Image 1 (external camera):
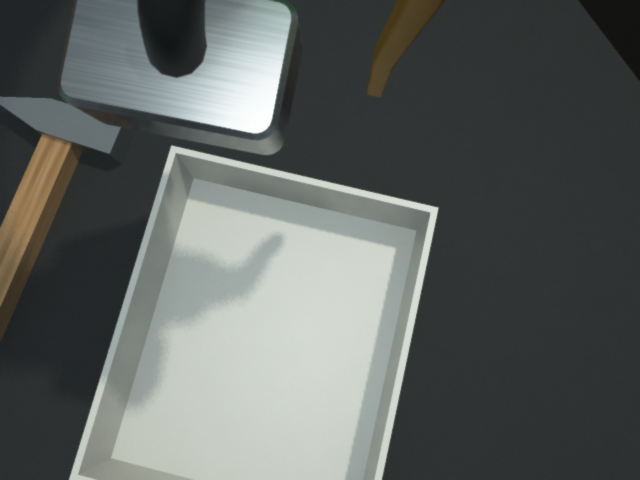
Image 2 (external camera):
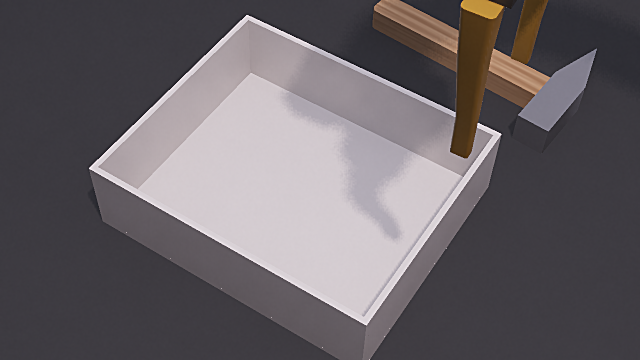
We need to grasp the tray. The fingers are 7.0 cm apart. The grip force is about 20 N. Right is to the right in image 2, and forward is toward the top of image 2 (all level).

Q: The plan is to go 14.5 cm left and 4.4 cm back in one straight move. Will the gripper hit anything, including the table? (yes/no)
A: no
